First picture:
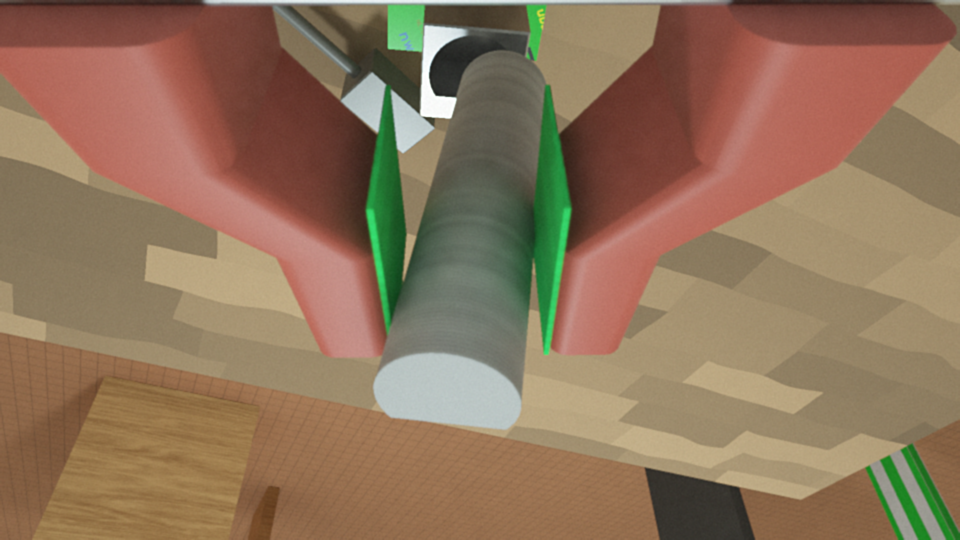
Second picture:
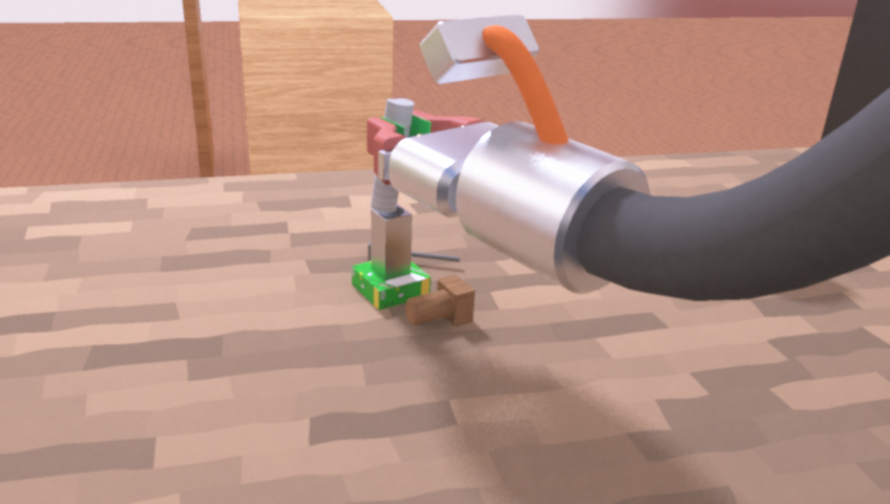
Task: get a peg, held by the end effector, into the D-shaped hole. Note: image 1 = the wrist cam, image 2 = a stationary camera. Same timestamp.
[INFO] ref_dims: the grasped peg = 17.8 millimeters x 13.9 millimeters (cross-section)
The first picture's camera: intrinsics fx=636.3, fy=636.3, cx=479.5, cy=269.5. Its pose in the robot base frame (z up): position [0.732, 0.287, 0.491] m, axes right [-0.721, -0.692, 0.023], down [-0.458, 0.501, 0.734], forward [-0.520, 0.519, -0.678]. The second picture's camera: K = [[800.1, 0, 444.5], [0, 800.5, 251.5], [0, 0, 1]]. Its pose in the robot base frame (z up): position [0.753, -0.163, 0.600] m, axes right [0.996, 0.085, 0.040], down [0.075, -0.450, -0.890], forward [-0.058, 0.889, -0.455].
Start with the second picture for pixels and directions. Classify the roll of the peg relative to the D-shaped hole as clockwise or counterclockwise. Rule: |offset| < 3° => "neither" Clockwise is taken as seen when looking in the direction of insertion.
Counterclockwise
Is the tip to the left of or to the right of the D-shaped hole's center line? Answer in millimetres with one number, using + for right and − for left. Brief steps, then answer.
Tip at (383, 207), D-shaped hole at (391, 211)
Gap along the axis ≈ 4.2 mm
Pushed straight in, it lands at (383, 212)
Its miss has a component of 8.2 px left
Scale that way ≈ 1.46 px/mm
Offset = 8.2 / 1.46 = 5.6 mm
So: -5.6
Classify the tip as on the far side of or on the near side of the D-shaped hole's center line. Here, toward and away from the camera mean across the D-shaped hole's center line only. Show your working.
The second picture: tip at (383, 207), D-shaped hole at (391, 211)
The first picture: tip at (503, 92), D-shaped hole at (472, 77)
Let g be the gap along the axis, d the offset away from the second picture's camera, and s the offset to the right in the second picture
s ≈ -5.6 mm
In the second picture it looks 2.7 mm out along the axis: 0.91 g + 0.41 d = 2.7
In the first picture it looks 6.2 mm across the axis (right is positive): -0.59 d - 0.81 s = 6.2
Solving: g = 4.2 mm, d = -2.8 mm
So: Near side
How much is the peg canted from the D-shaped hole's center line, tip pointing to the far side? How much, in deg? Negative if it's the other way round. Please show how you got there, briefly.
If it were straight, the peg would be seen about 66° from end-on
It's seen about 68° from end-on
Its back end leans 68 - 66 = 2° to the far side, so its tip points to the near side
So: -2
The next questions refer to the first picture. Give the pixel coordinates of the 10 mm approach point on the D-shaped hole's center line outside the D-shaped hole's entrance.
(473, 104)
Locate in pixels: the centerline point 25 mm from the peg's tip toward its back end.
(490, 163)
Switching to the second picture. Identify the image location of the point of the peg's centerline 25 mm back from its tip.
(388, 172)
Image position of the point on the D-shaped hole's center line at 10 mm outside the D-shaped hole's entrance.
(391, 197)
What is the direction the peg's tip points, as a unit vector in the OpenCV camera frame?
[-0.18, 0.90, 0.41]
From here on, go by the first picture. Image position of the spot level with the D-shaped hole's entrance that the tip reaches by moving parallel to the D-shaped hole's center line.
(502, 81)
